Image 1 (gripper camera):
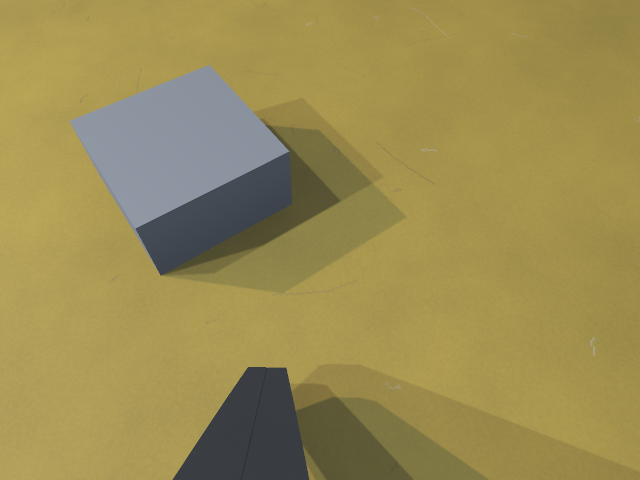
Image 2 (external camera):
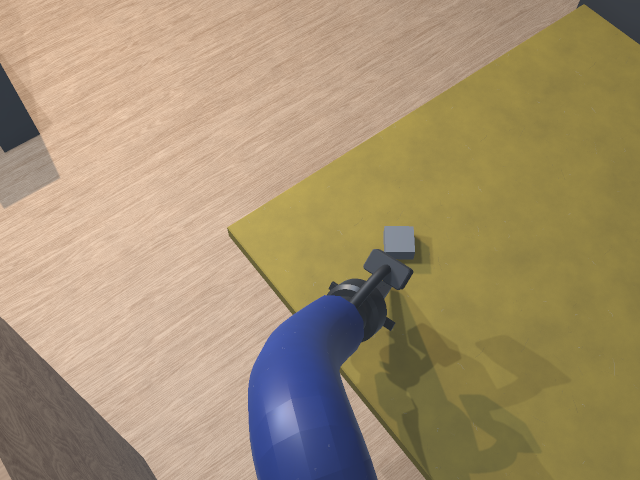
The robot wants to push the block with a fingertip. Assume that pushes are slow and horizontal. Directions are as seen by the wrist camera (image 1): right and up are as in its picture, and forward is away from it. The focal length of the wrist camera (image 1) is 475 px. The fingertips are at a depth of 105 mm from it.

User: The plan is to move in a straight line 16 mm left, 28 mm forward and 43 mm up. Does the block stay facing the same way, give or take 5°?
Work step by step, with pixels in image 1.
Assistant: The push goes from (268, 385) to (223, 201).
In image 1, it goes mostly up.
The center of mass is at (186, 164). Projected to the push's height, it's at (188, 171).
The push's line passes right of the center of mass.
Pushing up, right of the center of mass, turns it counterclockwise.
Answer: No
